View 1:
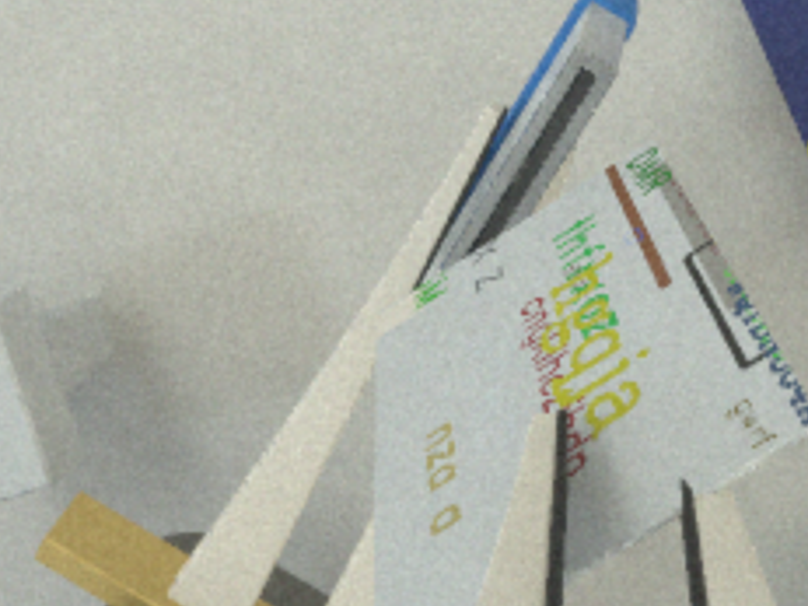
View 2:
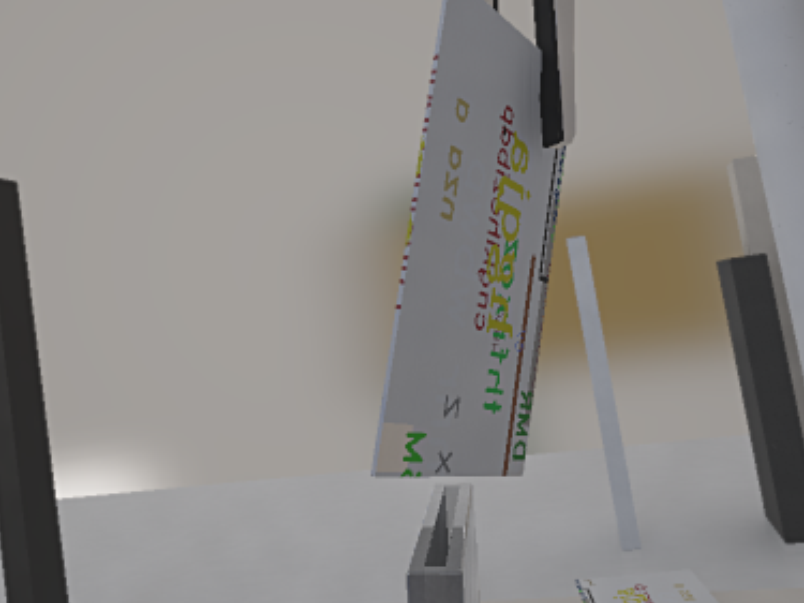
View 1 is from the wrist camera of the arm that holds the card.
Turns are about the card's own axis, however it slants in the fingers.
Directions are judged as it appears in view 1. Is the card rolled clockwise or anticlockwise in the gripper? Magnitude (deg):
30 degrees anticlockwise
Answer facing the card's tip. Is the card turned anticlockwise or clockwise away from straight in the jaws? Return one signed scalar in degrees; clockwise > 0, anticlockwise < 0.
30
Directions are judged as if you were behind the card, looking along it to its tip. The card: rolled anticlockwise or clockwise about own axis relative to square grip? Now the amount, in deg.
30 degrees anticlockwise
